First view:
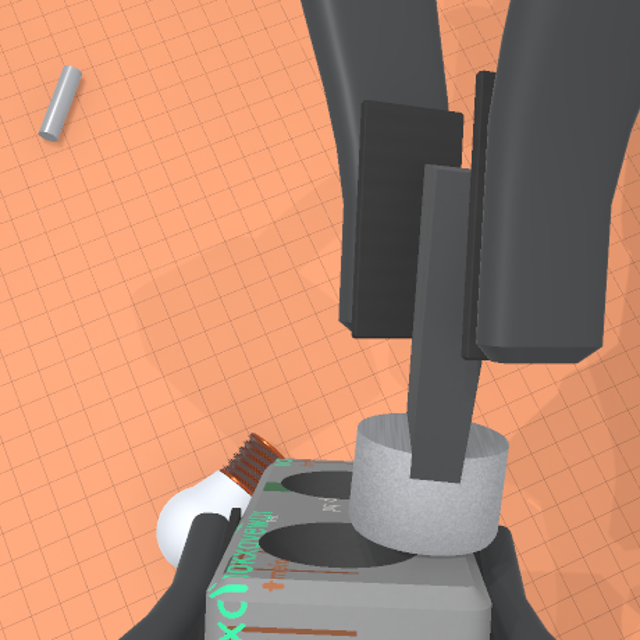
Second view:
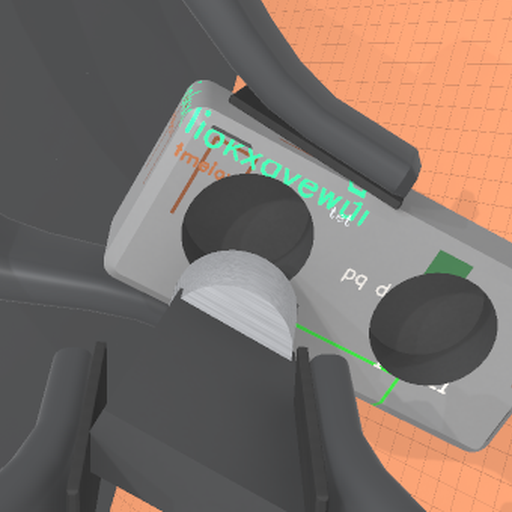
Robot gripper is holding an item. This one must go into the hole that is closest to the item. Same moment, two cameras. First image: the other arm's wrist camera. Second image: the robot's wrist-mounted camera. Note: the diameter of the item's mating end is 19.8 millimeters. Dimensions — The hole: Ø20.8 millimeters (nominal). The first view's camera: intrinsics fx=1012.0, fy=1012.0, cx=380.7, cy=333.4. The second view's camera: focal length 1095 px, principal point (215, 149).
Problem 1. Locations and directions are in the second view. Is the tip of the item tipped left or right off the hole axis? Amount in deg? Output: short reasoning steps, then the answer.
Tip at (235, 304)
30 mm back along its center line: (209, 411)
If it were straight, that would be at (238, 413)
The difference has a component of 28.9 px left
At about 7.5 px/mm, that's 28.9 / 7.5 = 3.9 mm
Its back end leans asin(3.9 / 30) = 7° that way, so its tip points right
So: 7° right

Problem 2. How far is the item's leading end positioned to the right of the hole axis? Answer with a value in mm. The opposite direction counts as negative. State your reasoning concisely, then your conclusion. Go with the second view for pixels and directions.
Tip at (235, 304), hole at (247, 235)
Gap along the axis ≈ 1.6 mm
Pushed straight in, it lands at (235, 299)
Its miss has a component of 15.0 px left
Scale that way ≈ 6.32 px/mm
Offset = 15.0 / 6.32 = 2.4 mm
So: -2.4

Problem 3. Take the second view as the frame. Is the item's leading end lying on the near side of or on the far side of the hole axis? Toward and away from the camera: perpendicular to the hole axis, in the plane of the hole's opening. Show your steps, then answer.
The second view: tip at (235, 304), hole at (247, 235)
The first view: tip at (422, 526), hole at (339, 543)
Let g be the gap along the axis, d the offset away from the second view's camera, and s the offset to the right in the second view
s ≈ -2.4 mm
In the second view it looks 10.8 mm out along the axis: 0.43 g + 0.9 d + 0.01 s = 10.8
In the first view it looks 2.6 mm out along the axis: 0.96 g + 0.14 d + 0.23 s = 2.6
Solving: g = 1.6 mm, d = 11.2 mm
So: Far side

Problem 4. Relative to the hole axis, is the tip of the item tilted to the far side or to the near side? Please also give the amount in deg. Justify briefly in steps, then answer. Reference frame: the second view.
If it were straight, the item would be seen about 29° from end-on
It's seen about 29° from end-on
Its back end leans 29 - 29 = 0°
So: 0°
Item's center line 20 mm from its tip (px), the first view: (439, 380)
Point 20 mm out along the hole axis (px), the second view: (251, 296)
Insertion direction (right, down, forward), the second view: [0.00, -0.35, 0.94]
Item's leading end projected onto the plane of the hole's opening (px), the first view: (421, 538)
